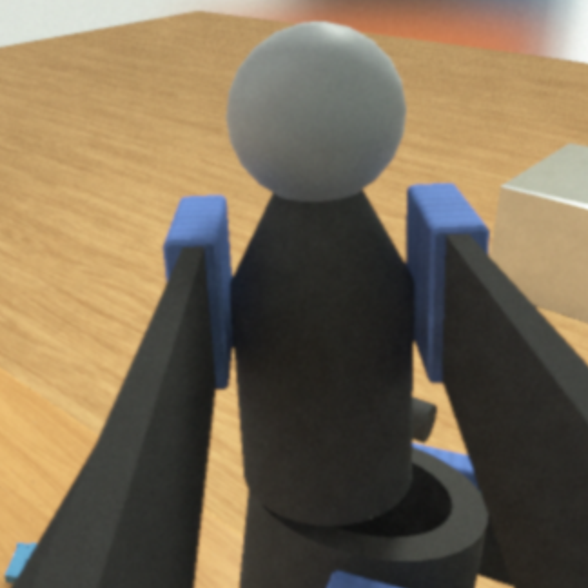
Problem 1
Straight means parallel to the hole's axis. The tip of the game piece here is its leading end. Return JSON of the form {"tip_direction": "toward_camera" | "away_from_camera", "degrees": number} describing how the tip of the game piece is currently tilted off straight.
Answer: {"tip_direction": "away_from_camera", "degrees": 9}
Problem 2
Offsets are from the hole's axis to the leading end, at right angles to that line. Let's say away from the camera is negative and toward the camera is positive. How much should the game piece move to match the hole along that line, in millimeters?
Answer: -4.2 mm
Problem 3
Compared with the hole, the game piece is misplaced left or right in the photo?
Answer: Left
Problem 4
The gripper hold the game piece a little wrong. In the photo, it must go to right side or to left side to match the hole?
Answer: Right side
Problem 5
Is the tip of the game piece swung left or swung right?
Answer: It's swung right.
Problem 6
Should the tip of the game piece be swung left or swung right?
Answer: It should be swung left.
